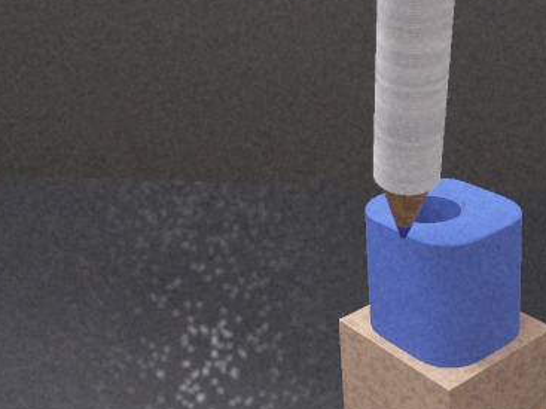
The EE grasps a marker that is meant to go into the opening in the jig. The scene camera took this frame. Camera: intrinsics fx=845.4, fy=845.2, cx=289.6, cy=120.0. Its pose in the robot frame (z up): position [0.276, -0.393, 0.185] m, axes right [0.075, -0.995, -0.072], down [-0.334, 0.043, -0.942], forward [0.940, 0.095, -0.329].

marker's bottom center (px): (403, 236)
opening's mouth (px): (427, 206)
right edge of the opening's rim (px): (461, 205)
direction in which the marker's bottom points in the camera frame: [0.04, 0.83, 0.56]
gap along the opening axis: 4.6 mm
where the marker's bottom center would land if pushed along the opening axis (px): (403, 251)
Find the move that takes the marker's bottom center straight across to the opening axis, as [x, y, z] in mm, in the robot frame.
[27.7, -8.3, 0.0]
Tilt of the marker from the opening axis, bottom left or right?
left
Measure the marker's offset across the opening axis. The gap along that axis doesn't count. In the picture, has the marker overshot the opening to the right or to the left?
It has overshot to the left.
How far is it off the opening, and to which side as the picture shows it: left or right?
6.8 mm to the left
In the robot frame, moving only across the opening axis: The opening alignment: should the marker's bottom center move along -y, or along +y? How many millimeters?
8.3 mm -y
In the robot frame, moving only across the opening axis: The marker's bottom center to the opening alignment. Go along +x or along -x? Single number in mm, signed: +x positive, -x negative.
27.7
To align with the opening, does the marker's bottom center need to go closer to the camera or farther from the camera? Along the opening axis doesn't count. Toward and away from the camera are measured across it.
farther
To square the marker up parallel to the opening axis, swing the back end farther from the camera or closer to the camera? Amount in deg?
14.4° farther
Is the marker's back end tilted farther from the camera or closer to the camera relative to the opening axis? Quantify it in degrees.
14.4° closer
